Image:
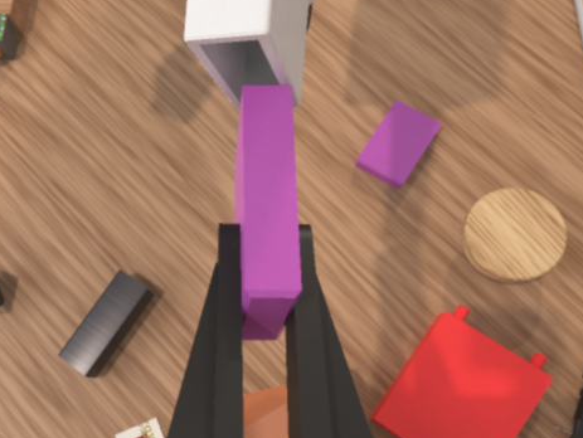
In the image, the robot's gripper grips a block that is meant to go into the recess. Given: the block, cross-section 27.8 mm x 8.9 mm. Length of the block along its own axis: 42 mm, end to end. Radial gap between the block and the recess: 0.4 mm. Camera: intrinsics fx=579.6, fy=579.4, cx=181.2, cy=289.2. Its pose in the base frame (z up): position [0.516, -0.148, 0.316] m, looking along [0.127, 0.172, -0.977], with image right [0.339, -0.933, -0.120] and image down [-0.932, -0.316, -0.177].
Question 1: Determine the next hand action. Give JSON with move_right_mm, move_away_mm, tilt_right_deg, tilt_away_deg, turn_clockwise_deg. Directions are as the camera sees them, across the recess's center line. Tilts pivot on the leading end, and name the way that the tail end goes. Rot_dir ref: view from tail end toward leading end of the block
{"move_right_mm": -2.9, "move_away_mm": -14.4, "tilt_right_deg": -5, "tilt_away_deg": 19, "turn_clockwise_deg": -17}
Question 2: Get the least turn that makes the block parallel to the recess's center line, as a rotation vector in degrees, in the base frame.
[5, -18, -6]
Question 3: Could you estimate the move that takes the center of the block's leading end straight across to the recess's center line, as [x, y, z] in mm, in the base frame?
[-2.6, 1.7, 14.3]
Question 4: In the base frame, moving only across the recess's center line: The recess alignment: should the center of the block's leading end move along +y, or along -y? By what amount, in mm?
1.7 mm +y
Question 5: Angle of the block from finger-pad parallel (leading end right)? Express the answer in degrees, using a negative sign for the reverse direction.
0
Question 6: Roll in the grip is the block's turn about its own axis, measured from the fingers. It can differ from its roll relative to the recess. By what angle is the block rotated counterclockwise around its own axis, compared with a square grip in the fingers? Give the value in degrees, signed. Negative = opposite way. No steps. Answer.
0
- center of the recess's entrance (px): (248, 77)
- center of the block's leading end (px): (259, 127)
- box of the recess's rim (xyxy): [198, 39, 289, 105]
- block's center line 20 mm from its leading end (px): (261, 214)
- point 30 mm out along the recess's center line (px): (235, 242)
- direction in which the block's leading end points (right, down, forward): [0.03, -0.94, 0.34]
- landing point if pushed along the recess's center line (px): (261, 105)
